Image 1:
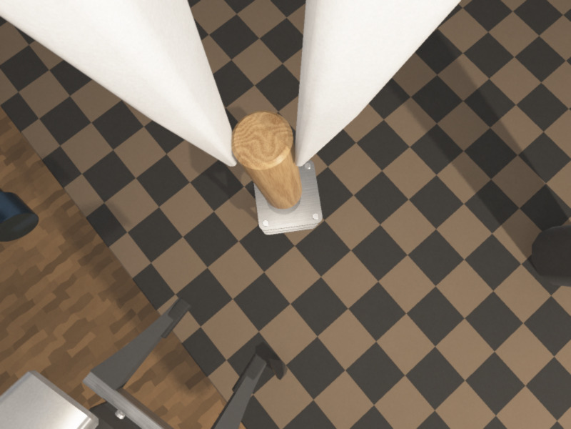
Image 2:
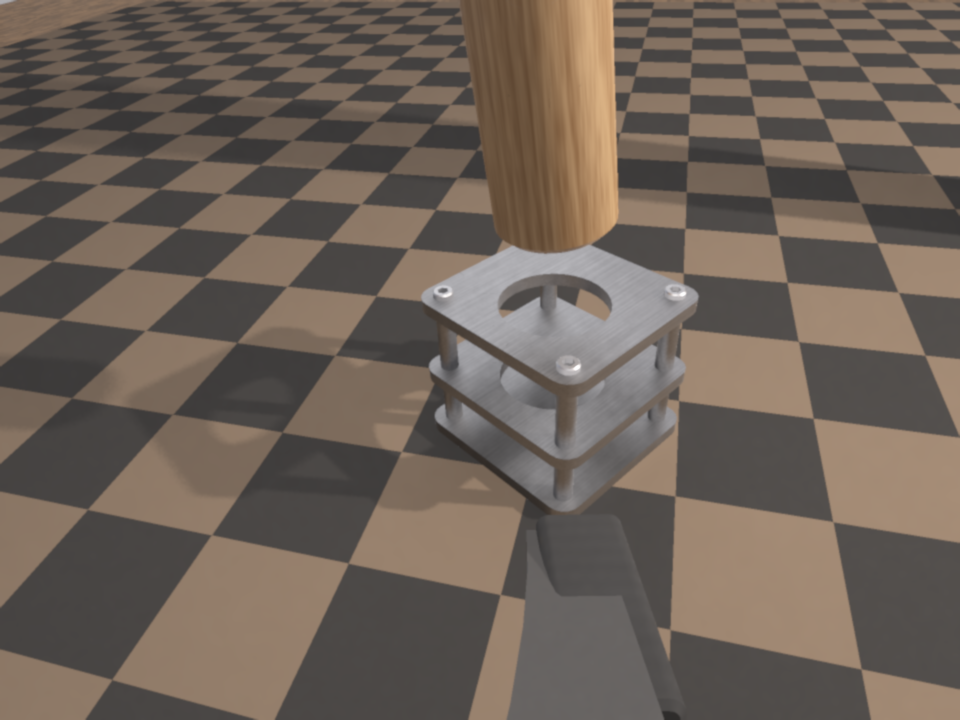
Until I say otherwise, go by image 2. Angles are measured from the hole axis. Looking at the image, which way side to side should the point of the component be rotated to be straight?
Left
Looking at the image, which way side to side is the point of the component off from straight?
Right
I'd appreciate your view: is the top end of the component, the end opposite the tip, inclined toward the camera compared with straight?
Yes
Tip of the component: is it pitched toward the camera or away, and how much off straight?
Away, 2°
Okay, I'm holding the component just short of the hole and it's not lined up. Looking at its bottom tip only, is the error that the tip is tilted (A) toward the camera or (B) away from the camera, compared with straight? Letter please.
B
